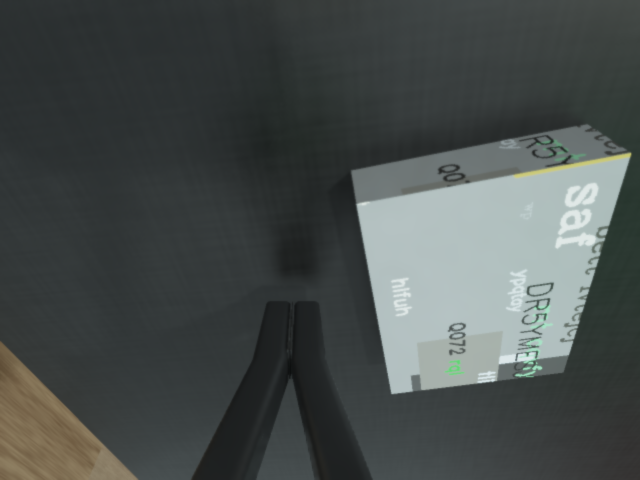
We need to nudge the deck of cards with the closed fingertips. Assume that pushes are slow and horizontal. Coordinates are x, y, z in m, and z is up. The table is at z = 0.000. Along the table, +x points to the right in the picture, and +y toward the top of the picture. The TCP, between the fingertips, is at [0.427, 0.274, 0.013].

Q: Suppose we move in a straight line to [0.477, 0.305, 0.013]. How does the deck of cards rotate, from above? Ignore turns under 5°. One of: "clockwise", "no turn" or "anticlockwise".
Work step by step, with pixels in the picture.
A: The push goes from [293, 315] to [449, 247].
In the picture, it goes mostly right.
The center of mass is at [470, 284]. Projected to the push's height, it's at [473, 291].
The push's line passes above the center of mass.
Pushing right, above the center of mass, turns it clockwise.
Answer: clockwise
